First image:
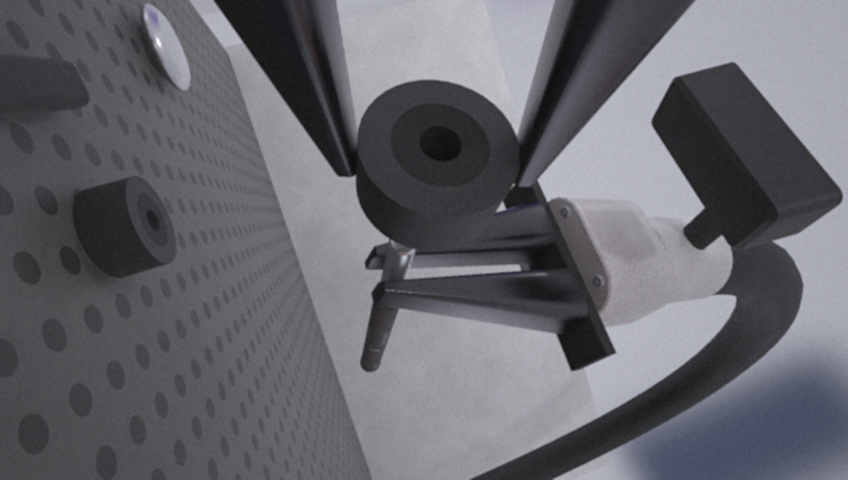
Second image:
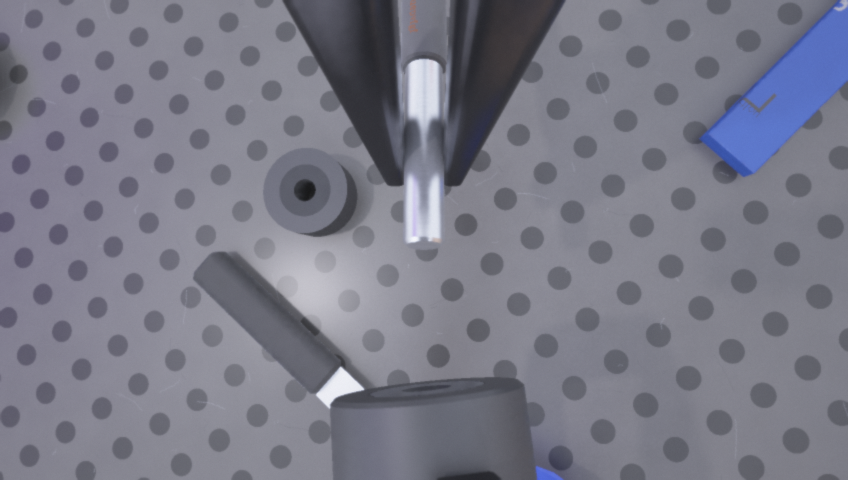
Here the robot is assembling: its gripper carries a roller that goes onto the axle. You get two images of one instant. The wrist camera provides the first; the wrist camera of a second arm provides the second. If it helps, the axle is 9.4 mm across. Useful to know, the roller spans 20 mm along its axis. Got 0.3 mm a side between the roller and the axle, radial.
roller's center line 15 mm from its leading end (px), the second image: [434, 469]
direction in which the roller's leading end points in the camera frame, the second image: [-0.10, -0.97, 0.22]
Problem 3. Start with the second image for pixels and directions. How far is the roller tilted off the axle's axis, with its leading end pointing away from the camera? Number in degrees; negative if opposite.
-3
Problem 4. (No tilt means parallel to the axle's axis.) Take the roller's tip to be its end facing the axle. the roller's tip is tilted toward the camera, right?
yes
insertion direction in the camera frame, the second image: [0.00, -0.96, 0.27]
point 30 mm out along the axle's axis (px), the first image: [418, 187]
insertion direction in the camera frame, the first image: [-0.18, 0.50, 0.85]
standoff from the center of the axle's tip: 30 mm
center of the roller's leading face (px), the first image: [427, 187]
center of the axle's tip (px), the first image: [403, 242]
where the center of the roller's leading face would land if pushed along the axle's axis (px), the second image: [426, 242]
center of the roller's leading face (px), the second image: [426, 388]
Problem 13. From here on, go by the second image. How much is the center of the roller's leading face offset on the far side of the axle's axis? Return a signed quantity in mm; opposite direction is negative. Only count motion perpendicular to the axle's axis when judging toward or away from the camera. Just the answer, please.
-2
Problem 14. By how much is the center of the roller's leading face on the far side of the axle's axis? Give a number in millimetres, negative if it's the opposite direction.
-2
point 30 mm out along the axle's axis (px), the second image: [423, 385]
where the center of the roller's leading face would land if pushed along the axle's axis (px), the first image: [410, 242]
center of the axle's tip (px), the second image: [423, 245]
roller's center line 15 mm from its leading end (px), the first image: [437, 155]
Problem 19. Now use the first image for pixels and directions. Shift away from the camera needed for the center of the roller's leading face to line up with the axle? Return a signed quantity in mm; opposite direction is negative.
-1
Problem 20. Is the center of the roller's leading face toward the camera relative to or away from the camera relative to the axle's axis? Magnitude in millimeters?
away, 1 mm
